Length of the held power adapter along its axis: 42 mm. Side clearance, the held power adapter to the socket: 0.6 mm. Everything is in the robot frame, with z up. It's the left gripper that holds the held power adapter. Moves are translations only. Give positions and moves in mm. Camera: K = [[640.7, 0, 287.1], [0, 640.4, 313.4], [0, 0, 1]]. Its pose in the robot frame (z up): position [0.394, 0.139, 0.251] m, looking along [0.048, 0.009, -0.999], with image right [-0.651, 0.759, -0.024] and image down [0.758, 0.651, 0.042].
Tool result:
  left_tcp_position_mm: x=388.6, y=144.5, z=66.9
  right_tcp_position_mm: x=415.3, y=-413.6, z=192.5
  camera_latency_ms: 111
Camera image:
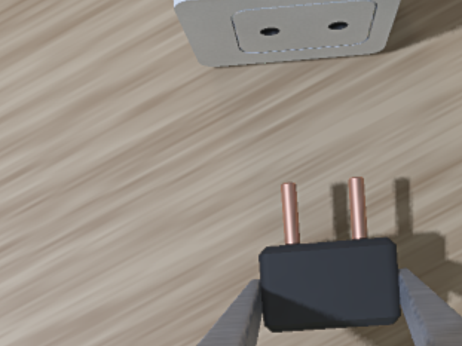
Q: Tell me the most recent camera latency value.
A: 111 ms
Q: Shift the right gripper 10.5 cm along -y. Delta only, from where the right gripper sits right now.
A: x=0.0, y=-105.0, z=0.0
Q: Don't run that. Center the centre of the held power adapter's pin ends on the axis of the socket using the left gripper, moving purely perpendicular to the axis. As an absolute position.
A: x=390.0, y=143.1, z=66.8
